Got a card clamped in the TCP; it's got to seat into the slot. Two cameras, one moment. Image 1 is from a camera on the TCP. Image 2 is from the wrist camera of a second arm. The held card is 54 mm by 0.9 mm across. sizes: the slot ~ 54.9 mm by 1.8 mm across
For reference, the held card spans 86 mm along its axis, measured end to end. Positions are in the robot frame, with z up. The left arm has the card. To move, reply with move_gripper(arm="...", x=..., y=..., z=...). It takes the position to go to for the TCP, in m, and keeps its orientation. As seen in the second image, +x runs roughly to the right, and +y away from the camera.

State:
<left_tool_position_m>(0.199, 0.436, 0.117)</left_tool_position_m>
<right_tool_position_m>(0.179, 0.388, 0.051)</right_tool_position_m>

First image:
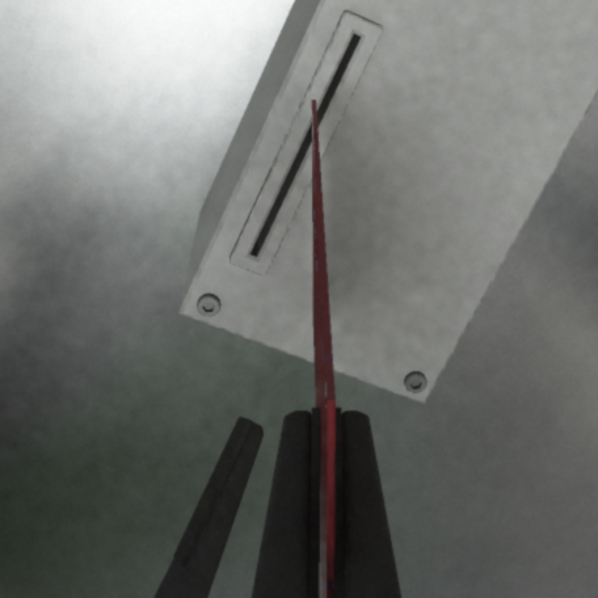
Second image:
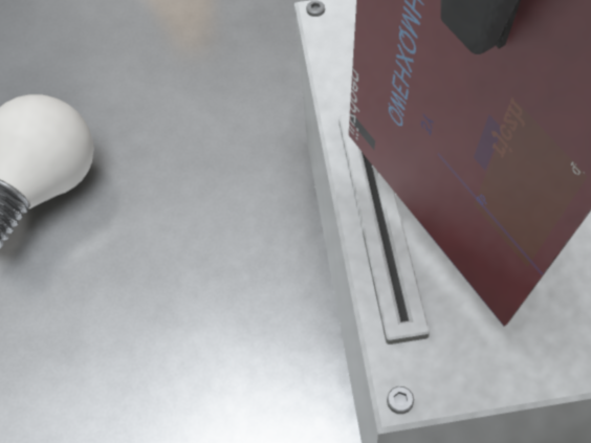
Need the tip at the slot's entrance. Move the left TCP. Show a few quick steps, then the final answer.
Now at (0.199, 0.436, 0.117)
Move by (-0.009, 0.009, -0.009)
x: 0.199 - 0.009 = 0.190
y: 0.436 + 0.009 = 0.445
z: 0.117 - 0.009 = 0.108
So: move_gripper(arm="left", x=0.190, y=0.445, z=0.108)
